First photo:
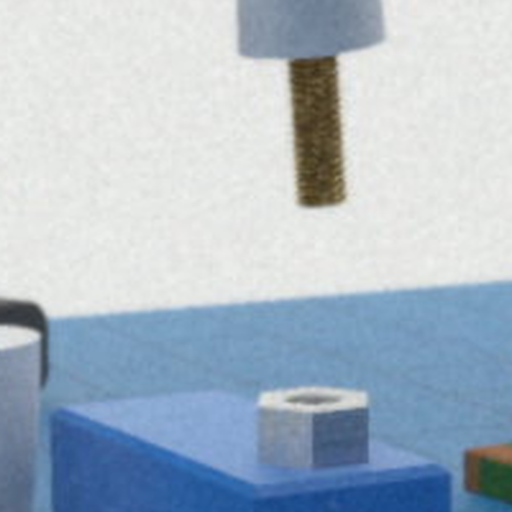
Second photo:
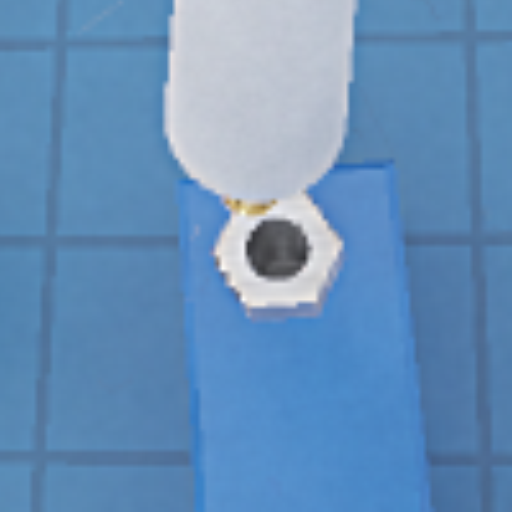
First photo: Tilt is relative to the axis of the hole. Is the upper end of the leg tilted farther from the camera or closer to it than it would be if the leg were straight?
closer
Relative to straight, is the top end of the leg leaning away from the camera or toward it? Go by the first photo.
It leans 7 degrees toward the camera.
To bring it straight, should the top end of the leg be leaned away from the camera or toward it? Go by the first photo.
Lean it 7 degrees away from the camera.
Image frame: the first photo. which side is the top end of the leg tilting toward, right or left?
left
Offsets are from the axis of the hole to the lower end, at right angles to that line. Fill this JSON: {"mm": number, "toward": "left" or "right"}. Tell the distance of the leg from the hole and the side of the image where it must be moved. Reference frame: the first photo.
{"mm": 1.3, "toward": "left"}
